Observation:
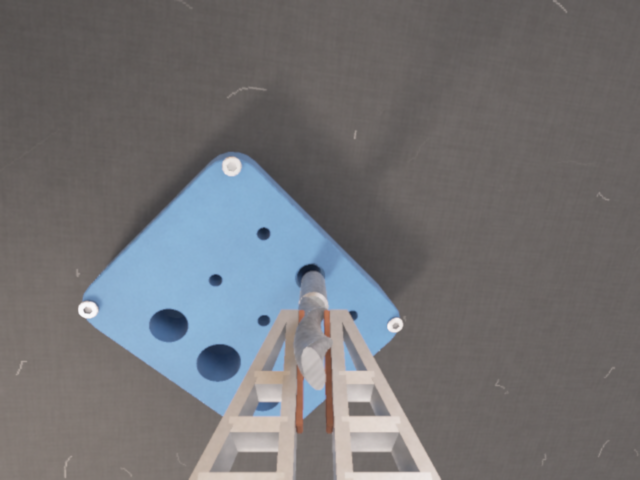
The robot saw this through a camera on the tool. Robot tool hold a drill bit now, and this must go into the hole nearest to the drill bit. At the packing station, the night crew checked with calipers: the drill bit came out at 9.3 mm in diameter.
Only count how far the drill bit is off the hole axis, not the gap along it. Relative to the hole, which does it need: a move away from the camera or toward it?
toward

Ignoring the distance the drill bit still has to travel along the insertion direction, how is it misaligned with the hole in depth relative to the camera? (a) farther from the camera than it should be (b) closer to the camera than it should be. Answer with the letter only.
a

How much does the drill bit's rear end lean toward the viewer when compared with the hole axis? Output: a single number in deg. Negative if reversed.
14

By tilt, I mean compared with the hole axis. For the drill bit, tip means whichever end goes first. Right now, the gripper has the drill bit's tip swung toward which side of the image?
Right

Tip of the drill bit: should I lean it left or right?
Left.
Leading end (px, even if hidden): [313, 282]
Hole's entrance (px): [310, 277]
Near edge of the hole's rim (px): [305, 265]
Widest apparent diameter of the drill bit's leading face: 19 px
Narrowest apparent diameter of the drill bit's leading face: 18 px
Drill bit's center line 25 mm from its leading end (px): [313, 299]
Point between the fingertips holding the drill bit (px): [314, 315]
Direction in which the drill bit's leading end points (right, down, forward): [0.00, -0.09, 1.00]
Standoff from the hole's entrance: 2.0 mm
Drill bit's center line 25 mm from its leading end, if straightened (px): [325, 313]
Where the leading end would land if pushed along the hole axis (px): [312, 280]
